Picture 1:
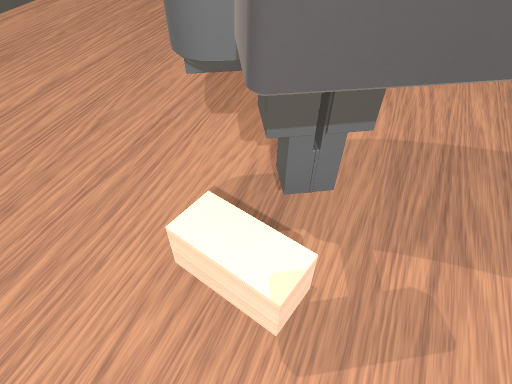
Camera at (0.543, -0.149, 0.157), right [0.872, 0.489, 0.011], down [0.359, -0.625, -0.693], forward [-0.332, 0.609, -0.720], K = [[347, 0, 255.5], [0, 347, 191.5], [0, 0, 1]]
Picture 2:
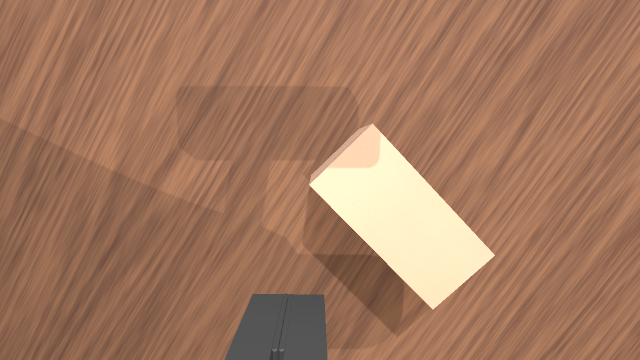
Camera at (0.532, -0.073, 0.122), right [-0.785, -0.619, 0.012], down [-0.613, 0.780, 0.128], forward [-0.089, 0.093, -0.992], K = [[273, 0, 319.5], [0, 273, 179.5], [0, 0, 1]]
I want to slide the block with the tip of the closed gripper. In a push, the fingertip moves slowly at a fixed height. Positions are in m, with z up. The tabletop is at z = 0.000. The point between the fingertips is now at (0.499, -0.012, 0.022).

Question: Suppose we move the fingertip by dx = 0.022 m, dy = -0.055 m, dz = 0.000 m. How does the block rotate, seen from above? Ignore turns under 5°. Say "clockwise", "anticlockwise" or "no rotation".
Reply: clockwise

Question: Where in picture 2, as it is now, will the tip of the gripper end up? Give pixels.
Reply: (330, 177)

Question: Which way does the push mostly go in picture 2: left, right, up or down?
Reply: up

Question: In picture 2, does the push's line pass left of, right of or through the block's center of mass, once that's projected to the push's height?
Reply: Left of it

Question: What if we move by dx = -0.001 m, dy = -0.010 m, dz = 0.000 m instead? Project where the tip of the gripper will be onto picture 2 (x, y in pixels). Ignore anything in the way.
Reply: (307, 303)
